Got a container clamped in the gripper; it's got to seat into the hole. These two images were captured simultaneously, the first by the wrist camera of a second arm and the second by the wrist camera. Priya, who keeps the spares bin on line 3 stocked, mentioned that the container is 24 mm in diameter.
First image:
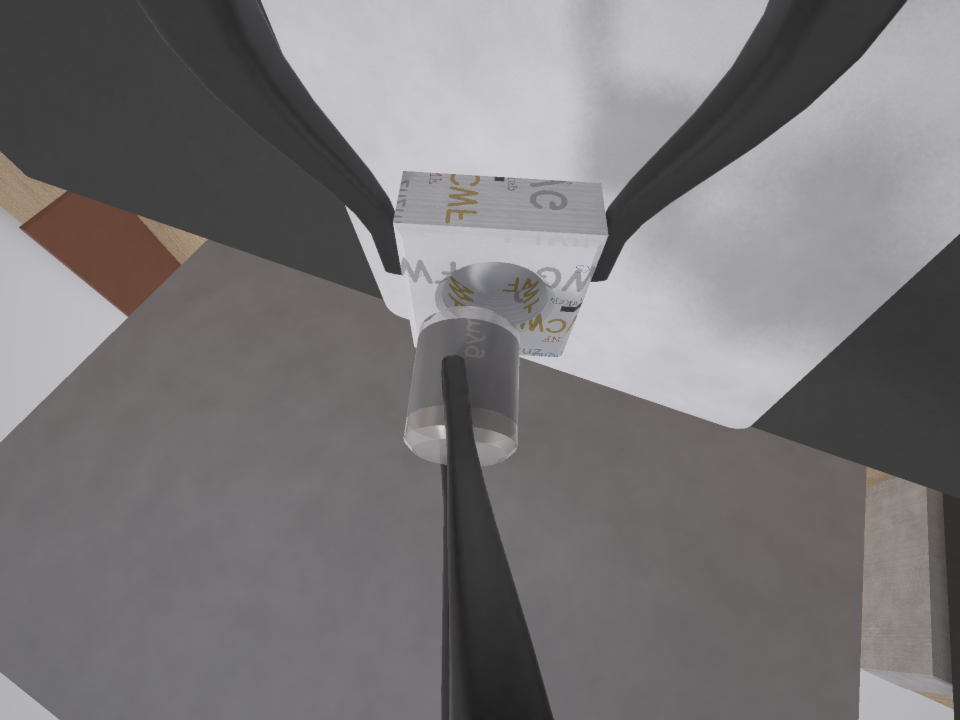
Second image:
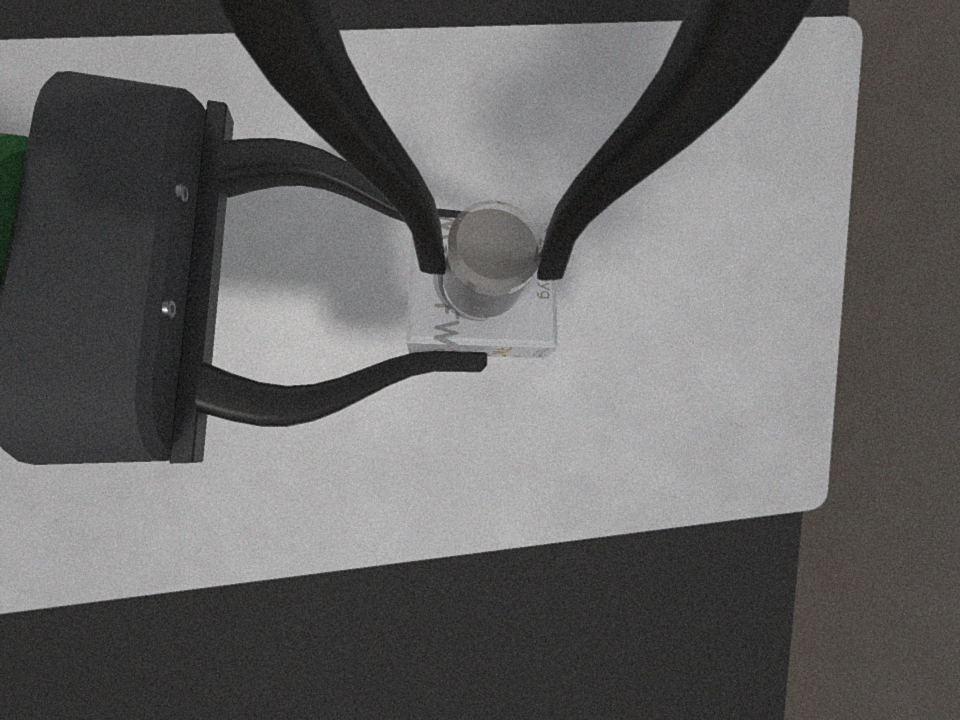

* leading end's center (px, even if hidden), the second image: [481, 284]
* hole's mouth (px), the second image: [478, 277]
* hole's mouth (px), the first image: [494, 302]
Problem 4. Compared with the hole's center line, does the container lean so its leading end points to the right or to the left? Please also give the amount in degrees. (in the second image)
2° left
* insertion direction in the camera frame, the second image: [-0.09, 0.20, 0.98]
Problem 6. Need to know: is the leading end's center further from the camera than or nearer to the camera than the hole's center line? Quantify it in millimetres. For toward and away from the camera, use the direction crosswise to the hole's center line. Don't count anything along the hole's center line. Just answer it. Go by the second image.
6 mm nearer
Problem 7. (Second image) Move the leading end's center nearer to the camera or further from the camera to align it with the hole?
further
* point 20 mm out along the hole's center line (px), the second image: [484, 251]
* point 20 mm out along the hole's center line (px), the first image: [492, 373]
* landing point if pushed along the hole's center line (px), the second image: [478, 293]
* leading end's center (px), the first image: [470, 329]
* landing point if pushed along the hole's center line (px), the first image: [471, 301]
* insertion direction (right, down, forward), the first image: [0.04, -0.87, 0.50]
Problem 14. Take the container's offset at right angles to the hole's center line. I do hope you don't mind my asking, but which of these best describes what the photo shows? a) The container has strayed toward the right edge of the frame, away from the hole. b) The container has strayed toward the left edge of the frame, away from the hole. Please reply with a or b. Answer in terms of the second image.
a
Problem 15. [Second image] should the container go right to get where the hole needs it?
no
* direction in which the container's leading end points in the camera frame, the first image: [0.06, -0.88, 0.47]
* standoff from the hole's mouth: 8 mm
